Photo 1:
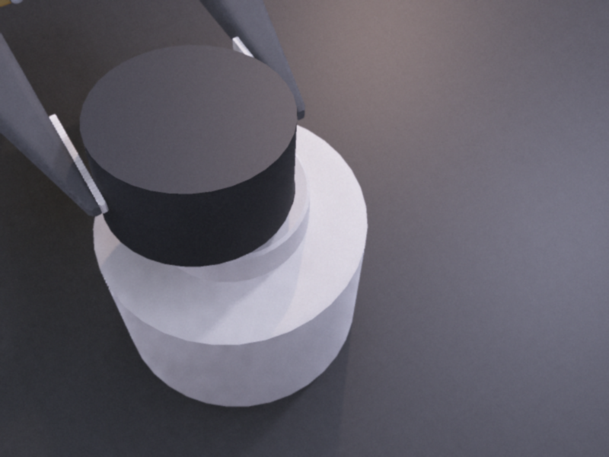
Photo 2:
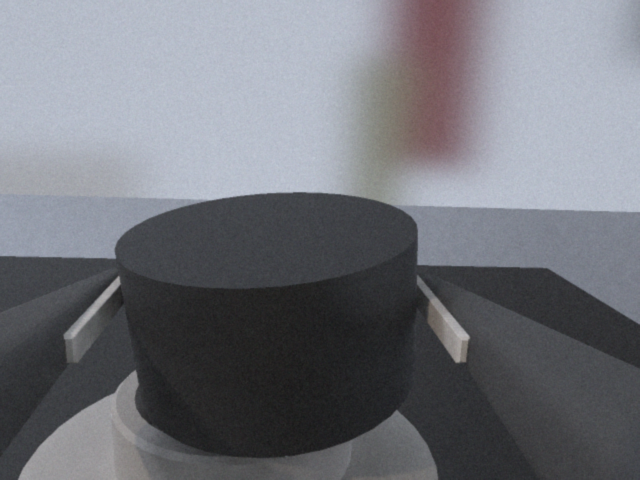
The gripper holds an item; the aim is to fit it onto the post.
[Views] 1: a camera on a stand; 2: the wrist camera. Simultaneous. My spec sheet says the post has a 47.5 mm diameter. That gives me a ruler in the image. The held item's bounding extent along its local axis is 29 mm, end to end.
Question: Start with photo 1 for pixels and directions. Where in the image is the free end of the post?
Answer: (227, 188)
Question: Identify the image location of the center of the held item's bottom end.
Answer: (198, 189)
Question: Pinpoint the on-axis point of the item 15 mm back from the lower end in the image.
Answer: (194, 151)
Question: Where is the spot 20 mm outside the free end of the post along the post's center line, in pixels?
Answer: (222, 145)
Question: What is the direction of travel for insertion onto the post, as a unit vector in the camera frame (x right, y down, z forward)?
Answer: [-0.02, 0.52, 0.85]
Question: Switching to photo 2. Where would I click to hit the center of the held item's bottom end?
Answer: (279, 365)
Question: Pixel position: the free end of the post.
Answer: (236, 386)
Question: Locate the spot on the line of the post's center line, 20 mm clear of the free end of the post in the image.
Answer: (236, 292)
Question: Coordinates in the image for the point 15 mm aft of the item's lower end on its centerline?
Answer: (274, 296)
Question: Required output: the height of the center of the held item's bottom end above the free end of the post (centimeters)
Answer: 0.50
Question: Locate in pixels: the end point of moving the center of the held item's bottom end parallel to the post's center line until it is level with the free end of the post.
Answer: (279, 388)
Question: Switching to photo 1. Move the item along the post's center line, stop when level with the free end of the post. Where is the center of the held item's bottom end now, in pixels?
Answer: (200, 199)
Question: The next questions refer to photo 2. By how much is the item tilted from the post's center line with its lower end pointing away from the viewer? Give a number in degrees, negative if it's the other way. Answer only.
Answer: 5.2
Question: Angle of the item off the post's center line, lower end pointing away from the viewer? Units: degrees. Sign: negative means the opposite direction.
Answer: 5.2
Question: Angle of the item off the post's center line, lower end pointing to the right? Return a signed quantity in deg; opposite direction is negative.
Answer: 5.1
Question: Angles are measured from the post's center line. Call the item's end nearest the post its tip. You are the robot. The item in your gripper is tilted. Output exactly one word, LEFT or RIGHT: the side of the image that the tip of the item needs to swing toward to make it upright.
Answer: LEFT
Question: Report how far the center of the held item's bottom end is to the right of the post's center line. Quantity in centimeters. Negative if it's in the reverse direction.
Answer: 0.85
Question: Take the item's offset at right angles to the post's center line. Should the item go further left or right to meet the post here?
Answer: left
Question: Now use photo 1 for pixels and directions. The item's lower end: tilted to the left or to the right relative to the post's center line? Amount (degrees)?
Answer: 2.7° left
